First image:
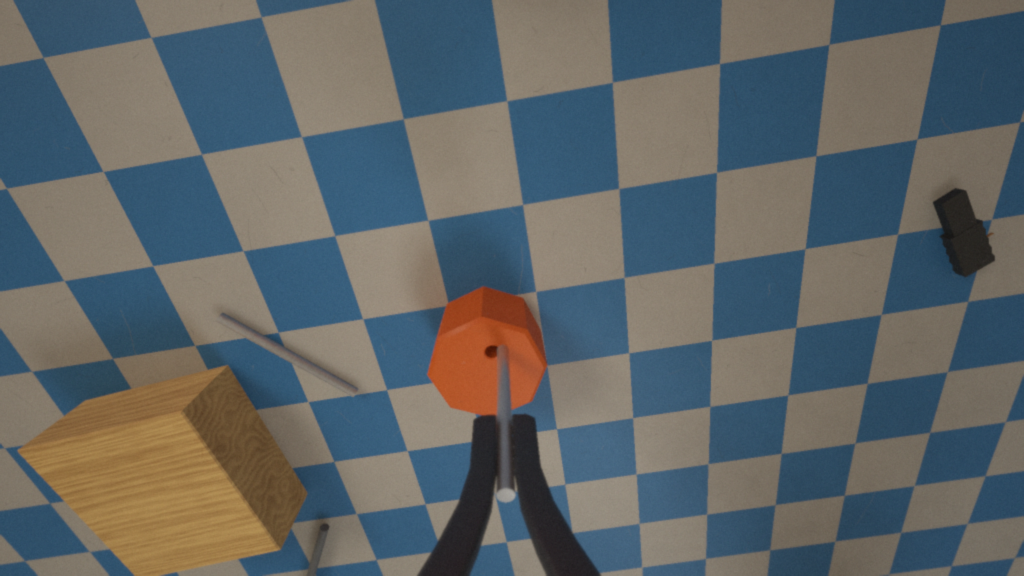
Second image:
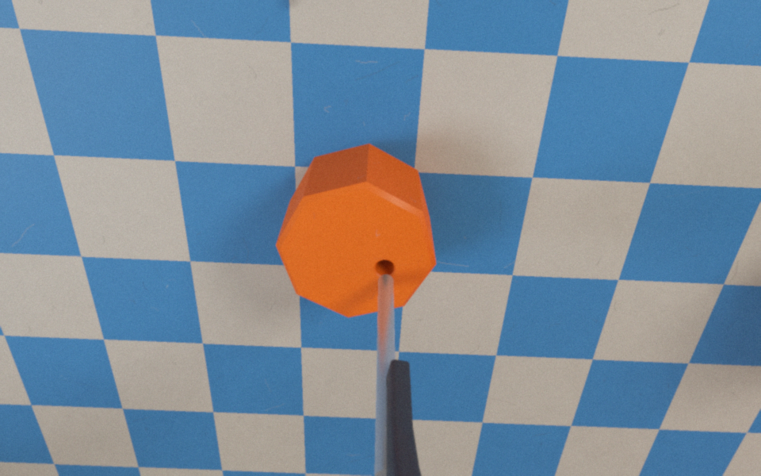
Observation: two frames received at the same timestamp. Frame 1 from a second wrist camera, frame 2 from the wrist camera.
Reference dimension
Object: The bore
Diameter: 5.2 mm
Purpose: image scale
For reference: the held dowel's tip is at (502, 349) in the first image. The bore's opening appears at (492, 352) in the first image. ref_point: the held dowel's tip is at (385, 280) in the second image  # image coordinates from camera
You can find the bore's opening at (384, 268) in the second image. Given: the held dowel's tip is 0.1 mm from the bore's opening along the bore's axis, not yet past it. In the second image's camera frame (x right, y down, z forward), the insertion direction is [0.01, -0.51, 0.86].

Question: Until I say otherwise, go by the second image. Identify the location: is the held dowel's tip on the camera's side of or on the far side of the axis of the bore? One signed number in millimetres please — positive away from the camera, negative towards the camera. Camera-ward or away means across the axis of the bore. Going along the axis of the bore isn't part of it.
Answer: 3.8

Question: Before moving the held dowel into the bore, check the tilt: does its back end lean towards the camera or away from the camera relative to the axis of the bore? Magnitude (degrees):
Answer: 0°
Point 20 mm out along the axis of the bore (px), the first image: (491, 387)
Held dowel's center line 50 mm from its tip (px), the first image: (505, 458)
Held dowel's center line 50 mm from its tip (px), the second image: (386, 429)
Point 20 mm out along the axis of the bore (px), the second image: (384, 315)
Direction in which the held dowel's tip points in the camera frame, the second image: [0.01, -0.51, 0.86]
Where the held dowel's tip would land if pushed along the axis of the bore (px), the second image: (385, 280)
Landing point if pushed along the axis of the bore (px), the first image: (502, 349)
